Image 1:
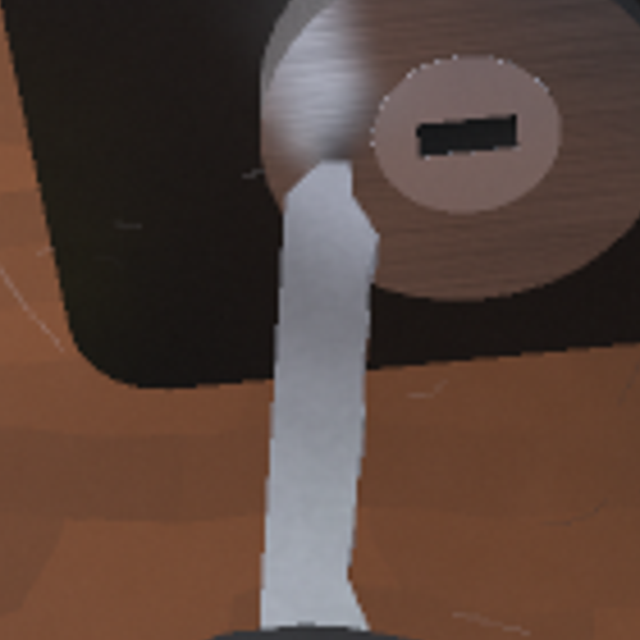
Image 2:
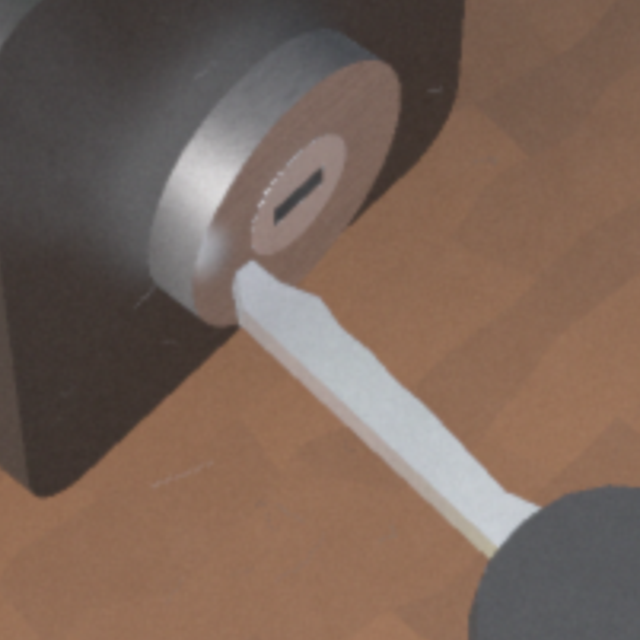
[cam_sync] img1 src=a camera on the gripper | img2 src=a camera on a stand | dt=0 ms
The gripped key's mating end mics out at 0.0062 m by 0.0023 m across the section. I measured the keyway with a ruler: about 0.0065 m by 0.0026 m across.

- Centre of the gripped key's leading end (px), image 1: [335, 175]
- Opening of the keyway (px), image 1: [467, 135]
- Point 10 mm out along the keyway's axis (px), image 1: [484, 236]
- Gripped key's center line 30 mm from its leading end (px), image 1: [323, 607]
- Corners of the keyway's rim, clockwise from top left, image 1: [415, 124], [515, 114], [518, 147], [419, 157]
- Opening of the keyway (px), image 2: [298, 195]
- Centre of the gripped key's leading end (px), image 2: [242, 273]
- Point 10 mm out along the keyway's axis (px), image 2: [388, 259]
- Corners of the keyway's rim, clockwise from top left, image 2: [273, 209], [323, 163], [323, 181], [273, 227]
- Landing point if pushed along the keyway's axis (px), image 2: [230, 264]
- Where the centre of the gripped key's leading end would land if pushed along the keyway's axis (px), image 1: [334, 161]
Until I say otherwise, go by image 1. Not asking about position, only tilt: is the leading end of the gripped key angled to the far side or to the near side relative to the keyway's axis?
Near side
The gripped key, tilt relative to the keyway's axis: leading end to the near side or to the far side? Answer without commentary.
Near side
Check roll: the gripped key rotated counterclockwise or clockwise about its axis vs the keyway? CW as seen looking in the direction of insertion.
Clockwise
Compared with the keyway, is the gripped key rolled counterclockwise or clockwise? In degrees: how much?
Clockwise, 6.8°
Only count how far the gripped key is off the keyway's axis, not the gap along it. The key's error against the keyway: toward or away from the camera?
Away
